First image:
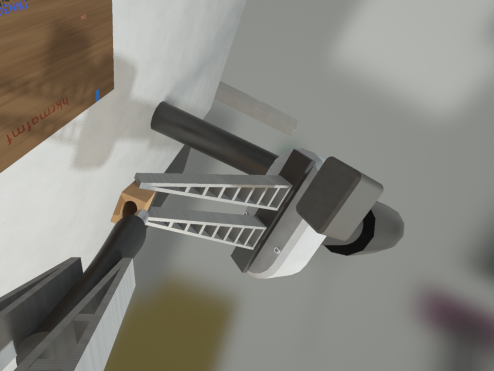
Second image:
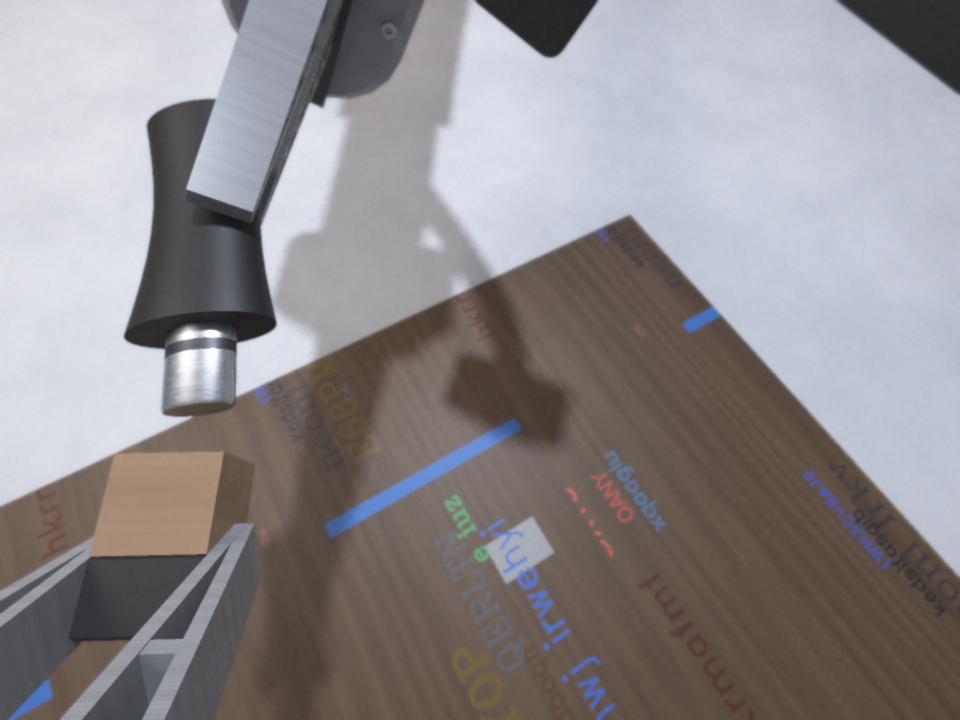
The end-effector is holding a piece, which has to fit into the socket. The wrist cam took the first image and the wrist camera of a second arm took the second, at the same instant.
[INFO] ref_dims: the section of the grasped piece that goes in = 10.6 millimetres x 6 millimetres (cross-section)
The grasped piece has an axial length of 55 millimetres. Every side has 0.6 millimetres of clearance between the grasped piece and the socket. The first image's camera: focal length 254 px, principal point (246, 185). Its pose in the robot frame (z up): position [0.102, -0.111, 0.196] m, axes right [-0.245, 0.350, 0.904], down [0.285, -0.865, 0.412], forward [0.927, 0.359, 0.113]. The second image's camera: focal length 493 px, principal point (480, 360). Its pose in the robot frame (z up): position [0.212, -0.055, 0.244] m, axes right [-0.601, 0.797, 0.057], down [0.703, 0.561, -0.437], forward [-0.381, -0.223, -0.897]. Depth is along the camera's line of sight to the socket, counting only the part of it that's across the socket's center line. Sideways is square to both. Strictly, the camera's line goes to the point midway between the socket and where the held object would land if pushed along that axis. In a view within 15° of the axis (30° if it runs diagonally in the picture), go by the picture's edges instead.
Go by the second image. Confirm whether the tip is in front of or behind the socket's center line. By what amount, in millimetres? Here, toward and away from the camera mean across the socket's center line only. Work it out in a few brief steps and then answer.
The second image: tip at (198, 409), socket at (189, 459)
The first image: tip at (140, 218), socket at (128, 212)
Let g be the gap along the axis, d the offset away from the second image's camera, and s the offset to the right in the second image
s ≈ -0.1 mm
In the second image it looks 7.2 mm out along the axis: 0.99 g - 0.16 d = 7.2
In the first image it looks 5.4 mm across the axis (right is positive): -0.7 d - 0.71 s = 5.4
Solving: g = 6.0 mm, d = -7.6 mm
Final answer: in front, 7.6 mm
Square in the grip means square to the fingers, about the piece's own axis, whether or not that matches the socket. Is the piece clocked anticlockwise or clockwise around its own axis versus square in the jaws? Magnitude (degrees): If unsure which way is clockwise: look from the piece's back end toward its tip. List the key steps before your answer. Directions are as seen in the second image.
Across its tip, its midline runs from (164, 415) to (232, 404)
Square in the fingers, that would run from (158, 410) to (235, 409)
So it's rolled about 29° clockwise
Final answer: clockwise, 29 degrees
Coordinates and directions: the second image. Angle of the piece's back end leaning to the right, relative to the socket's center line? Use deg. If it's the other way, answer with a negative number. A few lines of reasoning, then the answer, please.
Tip at (198, 409)
30 mm back along its center line: (206, 239)
If it were straight, that would be at (231, 239)
The difference has a component of 25.0 px to the left
At about 6.78 px/mm, that's 25.0 / 6.78 = 3.7 mm
Its back end leans asin(3.7 / 30) = 7° that way, so its tip points to the right
Final answer: -7
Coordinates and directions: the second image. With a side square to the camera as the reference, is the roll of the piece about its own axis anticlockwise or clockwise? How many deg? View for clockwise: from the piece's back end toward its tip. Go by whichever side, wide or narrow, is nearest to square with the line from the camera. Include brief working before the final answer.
Across its tip, its midline runs from (164, 415) to (232, 404)
Square to the camera, that would run from (158, 410) to (235, 409)
So it's rolled about 29° clockwise
Final answer: clockwise, 29 degrees
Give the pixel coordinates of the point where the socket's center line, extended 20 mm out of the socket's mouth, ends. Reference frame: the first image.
(106, 236)
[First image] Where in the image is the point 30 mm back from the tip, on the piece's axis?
(103, 273)
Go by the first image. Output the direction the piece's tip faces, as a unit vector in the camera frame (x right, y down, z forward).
[0.01, -0.46, 0.89]
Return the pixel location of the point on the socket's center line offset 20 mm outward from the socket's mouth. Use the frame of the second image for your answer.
(212, 341)
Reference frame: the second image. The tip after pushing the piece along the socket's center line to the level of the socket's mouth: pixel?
(190, 450)
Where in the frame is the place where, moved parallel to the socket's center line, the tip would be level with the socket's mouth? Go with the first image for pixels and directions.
(145, 211)
